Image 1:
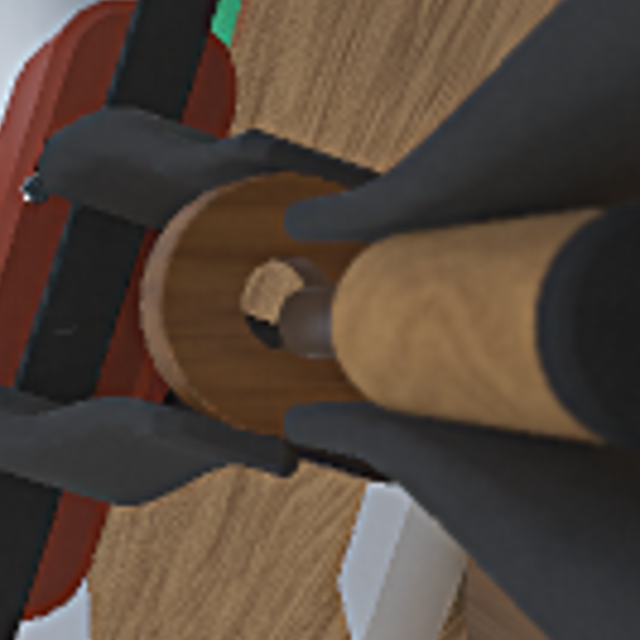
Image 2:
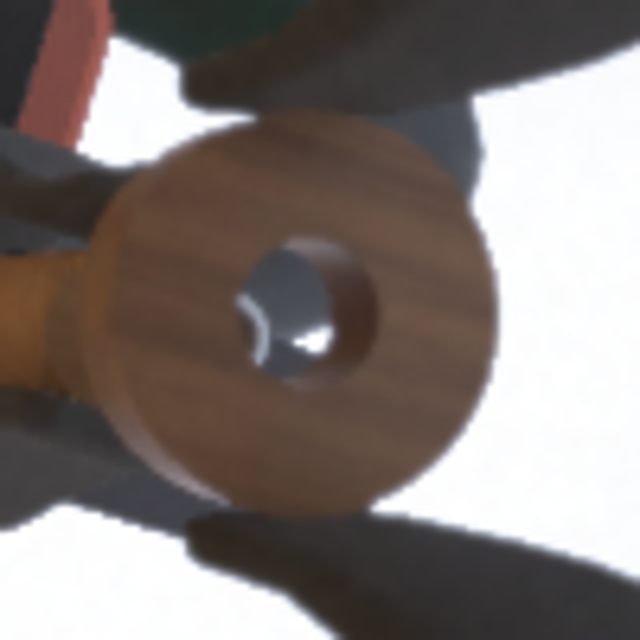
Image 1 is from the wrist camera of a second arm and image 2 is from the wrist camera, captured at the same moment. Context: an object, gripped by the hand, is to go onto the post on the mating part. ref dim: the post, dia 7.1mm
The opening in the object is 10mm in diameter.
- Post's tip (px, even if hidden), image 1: (308, 321)
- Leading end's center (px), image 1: (289, 304)
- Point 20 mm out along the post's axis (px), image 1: (245, 321)
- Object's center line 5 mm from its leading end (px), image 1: (273, 304)
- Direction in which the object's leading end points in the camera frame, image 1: [0.15, 0.00, -0.99]
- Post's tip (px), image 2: (228, 337)
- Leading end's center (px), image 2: (264, 313)
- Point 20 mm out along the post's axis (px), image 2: (339, 341)
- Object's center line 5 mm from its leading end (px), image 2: (291, 313)
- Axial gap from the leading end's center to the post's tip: 6 mm
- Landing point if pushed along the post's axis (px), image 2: (231, 312)
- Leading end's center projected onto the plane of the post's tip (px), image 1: (311, 303)

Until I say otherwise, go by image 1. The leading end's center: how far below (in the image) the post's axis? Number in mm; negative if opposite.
-2

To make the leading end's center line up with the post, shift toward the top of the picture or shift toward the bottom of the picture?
Down
